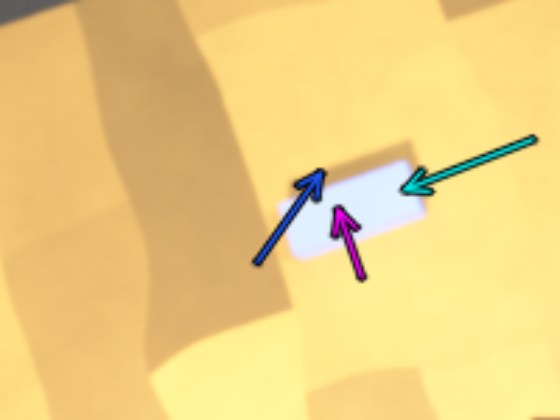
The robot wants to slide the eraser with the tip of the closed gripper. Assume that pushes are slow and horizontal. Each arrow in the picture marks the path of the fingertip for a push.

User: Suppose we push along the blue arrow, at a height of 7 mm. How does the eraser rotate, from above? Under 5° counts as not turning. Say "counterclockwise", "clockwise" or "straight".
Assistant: clockwise
